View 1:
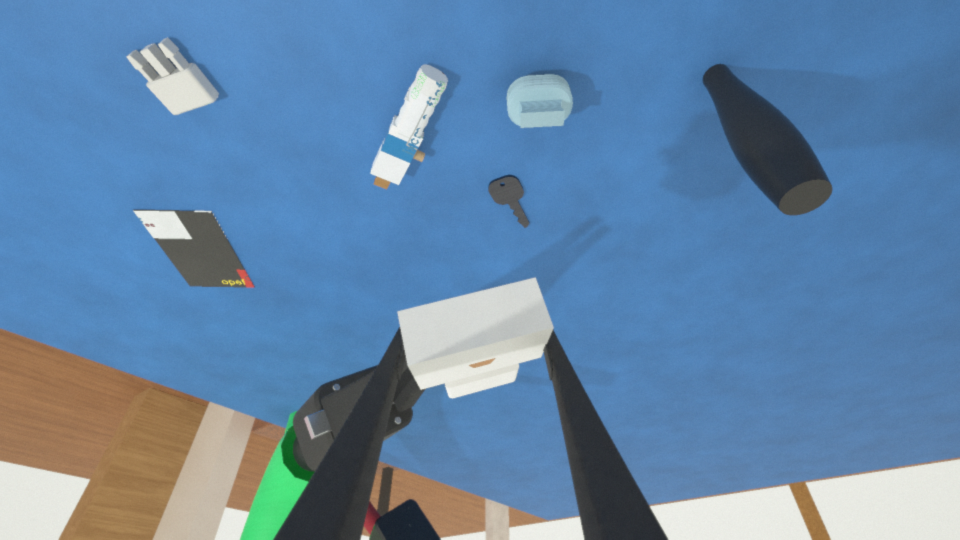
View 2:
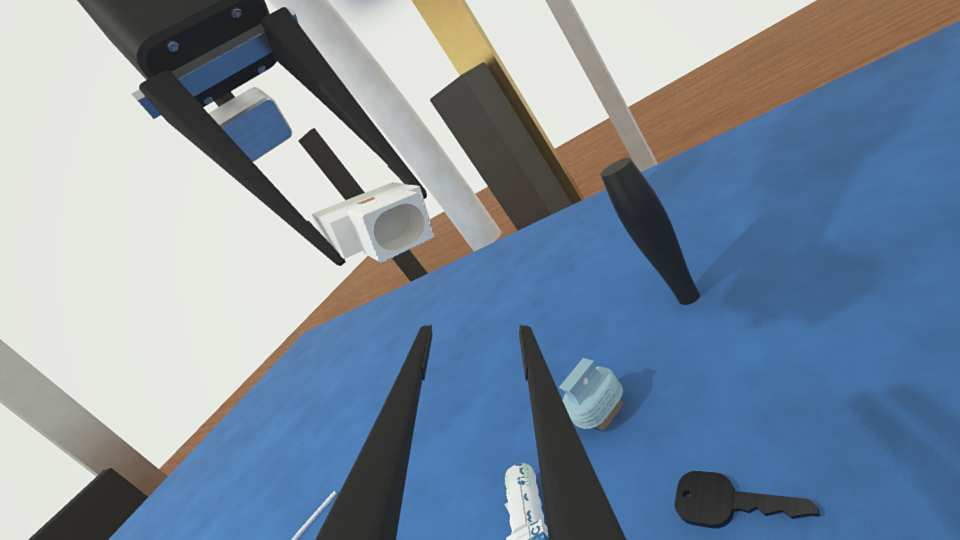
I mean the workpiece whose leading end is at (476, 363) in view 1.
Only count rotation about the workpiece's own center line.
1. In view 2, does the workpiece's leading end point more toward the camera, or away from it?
Toward
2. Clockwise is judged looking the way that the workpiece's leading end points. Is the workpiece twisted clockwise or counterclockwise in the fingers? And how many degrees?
Counterclockwise, 15.0°
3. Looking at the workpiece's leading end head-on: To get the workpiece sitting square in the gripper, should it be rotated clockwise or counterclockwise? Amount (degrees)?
Counterclockwise, 15.0°
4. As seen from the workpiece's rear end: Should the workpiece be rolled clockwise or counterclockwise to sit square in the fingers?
Clockwise
